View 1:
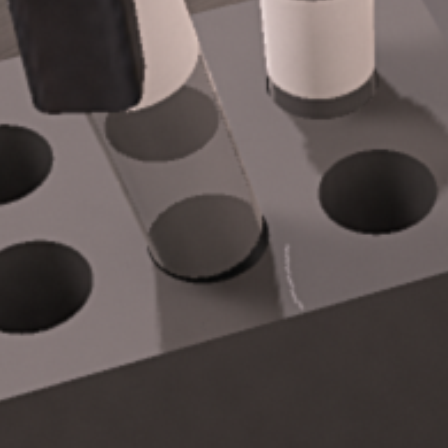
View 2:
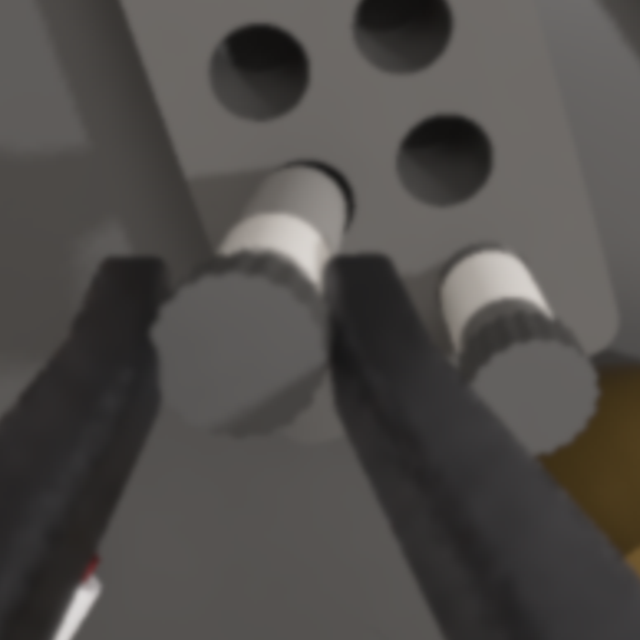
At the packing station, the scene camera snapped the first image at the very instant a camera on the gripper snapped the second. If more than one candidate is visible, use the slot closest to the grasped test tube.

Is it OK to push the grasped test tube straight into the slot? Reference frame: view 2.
Not yet. Swing the grasped test tube's rear end 7° to the right and 9° further from the camera, pivoting on its tip. Move the grasped test tube 1.3 mm to the right. Then push it straight in.
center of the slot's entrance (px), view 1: (208, 237)
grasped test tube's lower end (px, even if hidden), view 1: (206, 232)
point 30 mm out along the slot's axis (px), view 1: (184, 67)
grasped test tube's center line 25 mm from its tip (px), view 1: (156, 113)
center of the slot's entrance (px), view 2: (305, 206)
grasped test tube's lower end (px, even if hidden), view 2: (298, 212)
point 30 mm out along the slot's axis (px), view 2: (316, 280)
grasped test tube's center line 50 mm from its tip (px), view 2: (260, 300)
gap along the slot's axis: 2.4 mm
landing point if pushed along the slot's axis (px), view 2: (297, 206)
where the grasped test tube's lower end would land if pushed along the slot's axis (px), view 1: (208, 245)
